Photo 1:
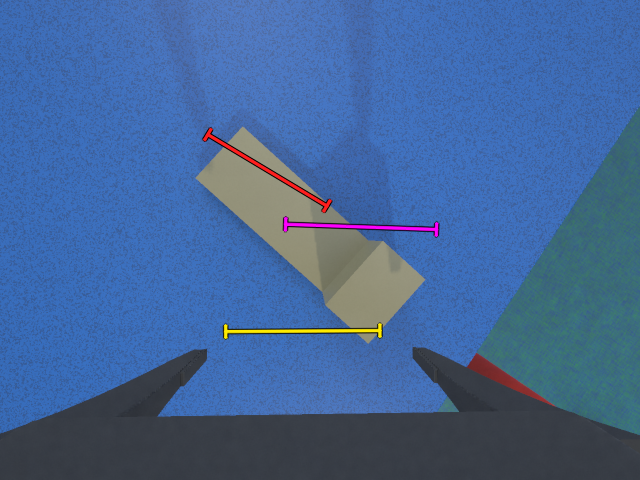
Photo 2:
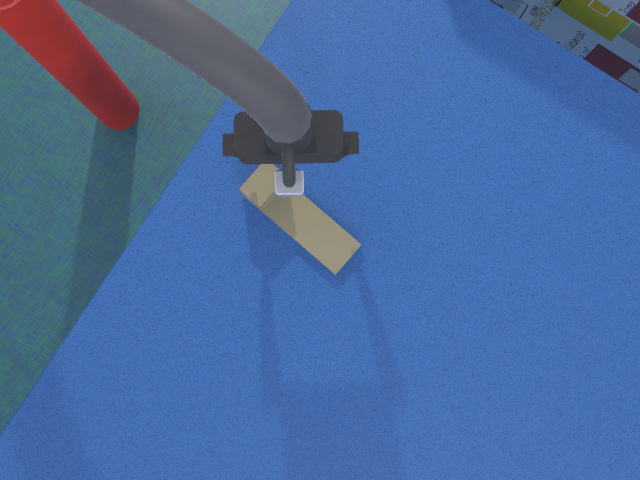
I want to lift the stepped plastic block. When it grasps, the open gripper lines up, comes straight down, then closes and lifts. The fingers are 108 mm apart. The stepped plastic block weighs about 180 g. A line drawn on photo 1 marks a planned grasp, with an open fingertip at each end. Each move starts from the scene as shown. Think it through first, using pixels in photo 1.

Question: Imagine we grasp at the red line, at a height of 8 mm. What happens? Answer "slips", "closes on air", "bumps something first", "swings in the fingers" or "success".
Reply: Open fingertips: (207, 134) and (326, 205)
Way in: a finger hits the stepped plastic block at (329, 205).
Answer: bumps something first

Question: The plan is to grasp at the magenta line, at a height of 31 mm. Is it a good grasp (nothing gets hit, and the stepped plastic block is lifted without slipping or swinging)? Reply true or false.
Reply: Open fingertips: (285, 224) and (436, 229)
Way in: clear.
Between the pads: nothing. They close 7 mm to the side of it.
Answer: false
